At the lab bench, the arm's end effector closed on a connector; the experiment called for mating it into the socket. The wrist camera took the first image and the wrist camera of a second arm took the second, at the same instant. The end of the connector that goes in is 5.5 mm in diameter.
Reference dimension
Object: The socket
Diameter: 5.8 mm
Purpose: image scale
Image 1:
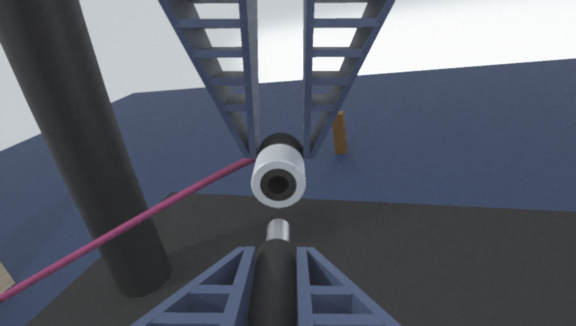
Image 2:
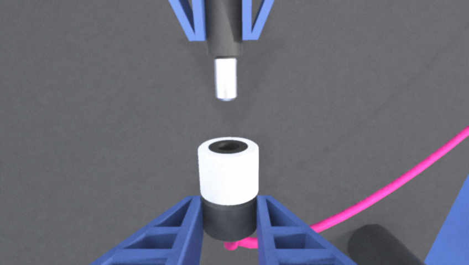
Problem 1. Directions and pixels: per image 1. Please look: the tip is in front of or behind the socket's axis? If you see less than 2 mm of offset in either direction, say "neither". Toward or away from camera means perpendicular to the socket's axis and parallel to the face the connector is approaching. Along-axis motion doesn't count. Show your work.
Image 1: tip at (278, 226), socket at (278, 185)
Image 2: tip at (226, 99), socket at (228, 146)
Let g be the gap along the axis, d the offset away from image 1's camera, and s the offset to the right in image 1
s ≈ 1.0 mm
In image 1 it looks 10.2 mm out along the axis: 0.46 g + 0.89 d - 0.01 s = 10.2
In image 2 it looks 12.2 mm out along the axis: 0.94 g + 0.35 d + 0.05 s = 12.2
Solving: g = 10.7 mm, d = 5.9 mm
Answer: behind
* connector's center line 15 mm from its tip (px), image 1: (276, 267)
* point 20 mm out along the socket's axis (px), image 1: (274, 227)
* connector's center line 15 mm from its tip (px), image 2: (224, 38)
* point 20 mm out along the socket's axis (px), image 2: (225, 64)
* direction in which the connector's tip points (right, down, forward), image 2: [0.02, 0.95, 0.31]
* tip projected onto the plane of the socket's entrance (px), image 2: (227, 138)
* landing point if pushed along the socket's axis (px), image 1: (280, 204)

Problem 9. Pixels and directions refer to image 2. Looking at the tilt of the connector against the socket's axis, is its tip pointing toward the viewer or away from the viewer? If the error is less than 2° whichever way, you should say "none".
none
